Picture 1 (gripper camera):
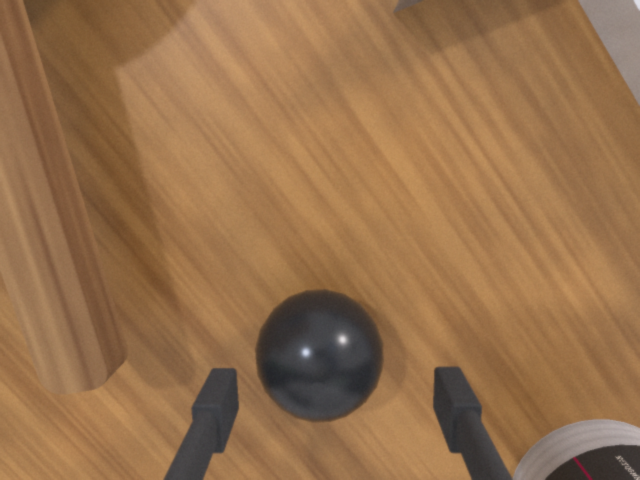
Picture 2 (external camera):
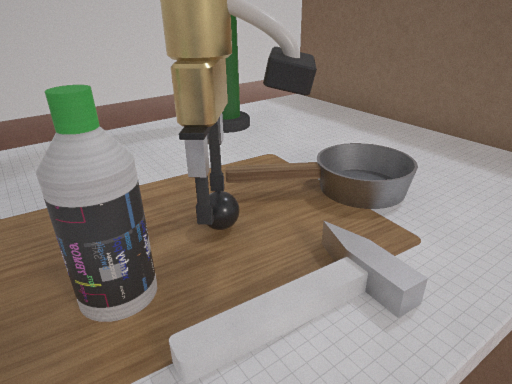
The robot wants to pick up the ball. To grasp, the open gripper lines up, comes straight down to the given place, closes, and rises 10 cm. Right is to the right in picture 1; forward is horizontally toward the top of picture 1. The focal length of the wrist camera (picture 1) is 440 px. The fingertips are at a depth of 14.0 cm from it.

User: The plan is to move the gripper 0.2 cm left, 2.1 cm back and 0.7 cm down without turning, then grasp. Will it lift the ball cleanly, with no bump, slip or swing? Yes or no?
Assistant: No

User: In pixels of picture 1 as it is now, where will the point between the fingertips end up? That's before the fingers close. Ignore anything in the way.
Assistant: (327, 431)

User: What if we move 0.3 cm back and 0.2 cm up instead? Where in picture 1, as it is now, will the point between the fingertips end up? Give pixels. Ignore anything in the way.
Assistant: (335, 401)

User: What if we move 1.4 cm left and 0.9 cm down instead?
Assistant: (294, 373)

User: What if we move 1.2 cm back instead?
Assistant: (334, 422)
